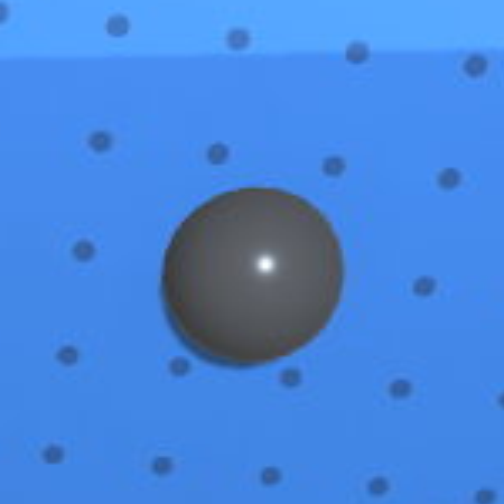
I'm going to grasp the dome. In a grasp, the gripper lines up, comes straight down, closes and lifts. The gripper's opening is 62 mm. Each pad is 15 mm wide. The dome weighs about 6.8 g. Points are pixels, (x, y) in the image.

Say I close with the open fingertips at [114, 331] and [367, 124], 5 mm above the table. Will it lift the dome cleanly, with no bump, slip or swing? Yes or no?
Yes
